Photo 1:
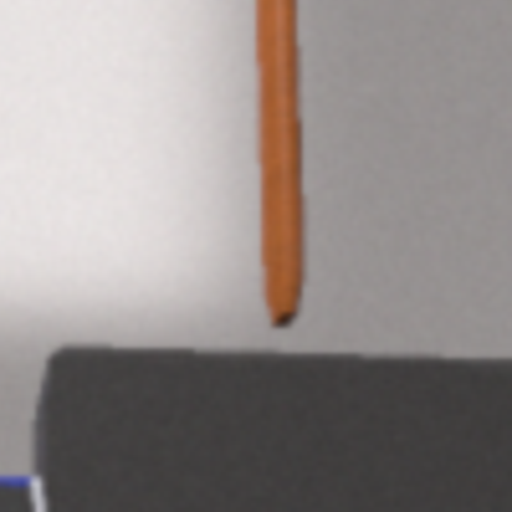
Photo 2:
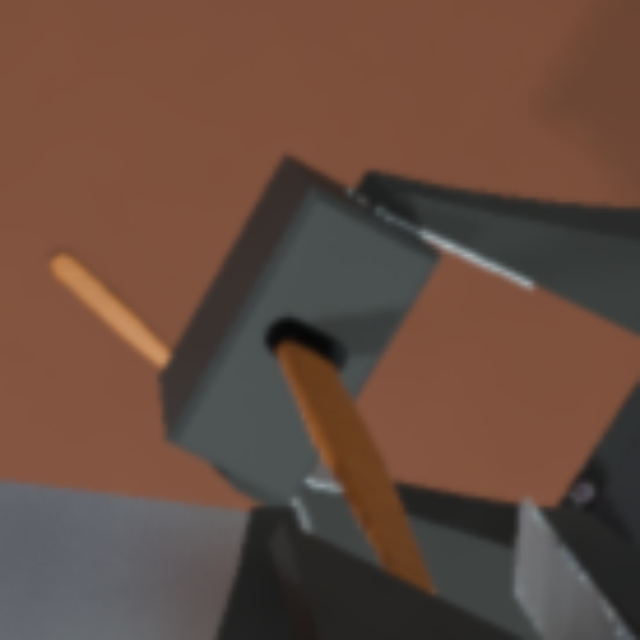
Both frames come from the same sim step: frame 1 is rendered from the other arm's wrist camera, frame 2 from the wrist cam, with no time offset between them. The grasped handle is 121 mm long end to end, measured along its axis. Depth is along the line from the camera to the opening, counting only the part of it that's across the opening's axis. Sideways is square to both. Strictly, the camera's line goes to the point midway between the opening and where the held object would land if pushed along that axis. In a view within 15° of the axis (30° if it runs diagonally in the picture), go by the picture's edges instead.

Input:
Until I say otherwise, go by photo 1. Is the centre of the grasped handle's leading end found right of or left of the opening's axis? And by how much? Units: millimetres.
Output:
0.3 mm left
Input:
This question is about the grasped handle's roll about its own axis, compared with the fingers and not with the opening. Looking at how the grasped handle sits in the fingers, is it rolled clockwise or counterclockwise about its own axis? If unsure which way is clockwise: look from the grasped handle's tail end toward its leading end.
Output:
Clockwise
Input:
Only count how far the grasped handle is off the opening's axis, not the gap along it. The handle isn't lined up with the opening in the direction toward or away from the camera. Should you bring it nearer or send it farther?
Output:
Nearer
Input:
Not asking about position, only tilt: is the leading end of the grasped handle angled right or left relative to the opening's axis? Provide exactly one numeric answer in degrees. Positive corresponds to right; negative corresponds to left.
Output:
0
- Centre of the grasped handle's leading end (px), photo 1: (285, 320)
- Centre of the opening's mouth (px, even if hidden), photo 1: (289, 380)
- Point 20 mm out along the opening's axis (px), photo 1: (283, 180)
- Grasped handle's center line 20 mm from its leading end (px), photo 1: (279, 127)
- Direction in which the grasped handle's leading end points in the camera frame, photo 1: [-0.02, 0.95, -0.30]
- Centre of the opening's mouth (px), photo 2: (306, 348)
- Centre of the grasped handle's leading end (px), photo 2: (302, 354)
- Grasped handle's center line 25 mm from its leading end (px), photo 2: (328, 407)
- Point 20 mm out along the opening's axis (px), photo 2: (325, 387)
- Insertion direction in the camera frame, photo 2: [-0.03, -0.25, 0.97]
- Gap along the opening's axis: 6.3 mm
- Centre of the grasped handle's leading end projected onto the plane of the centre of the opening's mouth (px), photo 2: (297, 343)
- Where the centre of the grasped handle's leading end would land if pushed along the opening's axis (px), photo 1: (287, 384)
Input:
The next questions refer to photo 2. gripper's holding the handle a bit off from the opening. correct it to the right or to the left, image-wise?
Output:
to the right
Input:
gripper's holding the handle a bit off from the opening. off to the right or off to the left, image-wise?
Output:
to the left
